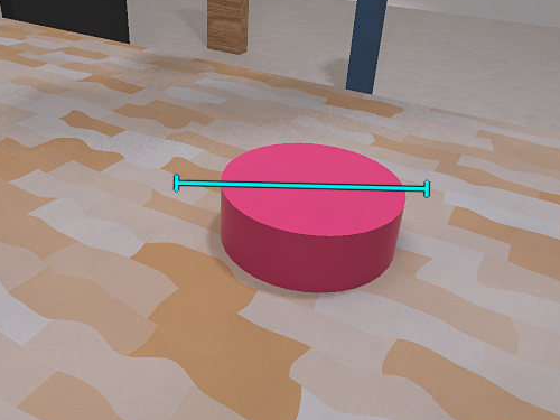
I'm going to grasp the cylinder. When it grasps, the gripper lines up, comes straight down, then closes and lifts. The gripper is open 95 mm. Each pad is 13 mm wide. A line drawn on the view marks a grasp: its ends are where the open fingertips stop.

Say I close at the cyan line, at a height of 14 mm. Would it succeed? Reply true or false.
true
